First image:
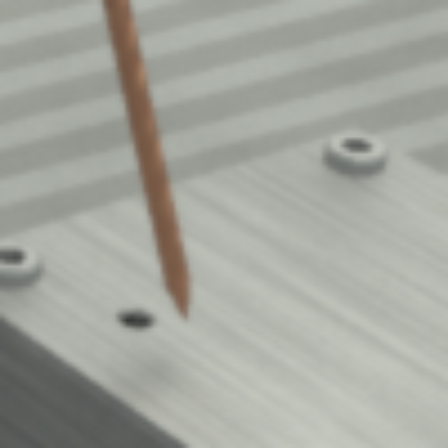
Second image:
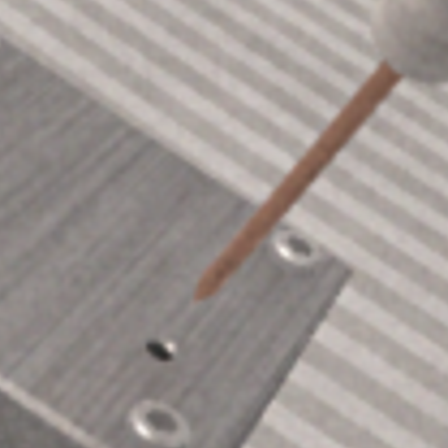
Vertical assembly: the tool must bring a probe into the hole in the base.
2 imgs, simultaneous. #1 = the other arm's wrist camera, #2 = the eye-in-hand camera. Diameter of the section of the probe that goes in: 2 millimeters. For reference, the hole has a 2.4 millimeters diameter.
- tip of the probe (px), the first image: x=185, y=320
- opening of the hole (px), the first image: x=136, y=318
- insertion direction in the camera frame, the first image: [0.00, 0.85, 0.53]
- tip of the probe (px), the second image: x=194, y=301
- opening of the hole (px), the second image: x=161, y=349
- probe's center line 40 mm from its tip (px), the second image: x=419, y=37
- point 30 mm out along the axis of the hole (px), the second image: x=320, y=75
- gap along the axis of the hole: 3 mm
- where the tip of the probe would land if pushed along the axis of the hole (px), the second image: x=182, y=322
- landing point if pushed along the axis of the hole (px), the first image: x=182, y=348
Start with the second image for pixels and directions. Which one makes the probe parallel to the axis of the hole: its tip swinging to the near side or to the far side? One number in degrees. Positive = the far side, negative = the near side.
-18.6
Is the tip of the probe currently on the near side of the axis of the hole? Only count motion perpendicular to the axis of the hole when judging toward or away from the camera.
no
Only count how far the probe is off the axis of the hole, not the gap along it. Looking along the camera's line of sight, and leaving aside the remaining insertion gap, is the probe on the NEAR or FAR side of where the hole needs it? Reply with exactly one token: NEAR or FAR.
FAR
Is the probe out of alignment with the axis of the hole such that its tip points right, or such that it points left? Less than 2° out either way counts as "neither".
left
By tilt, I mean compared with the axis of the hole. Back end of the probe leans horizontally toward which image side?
Right
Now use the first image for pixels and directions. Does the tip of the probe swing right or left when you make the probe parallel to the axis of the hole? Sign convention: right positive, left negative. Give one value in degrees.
-18.4
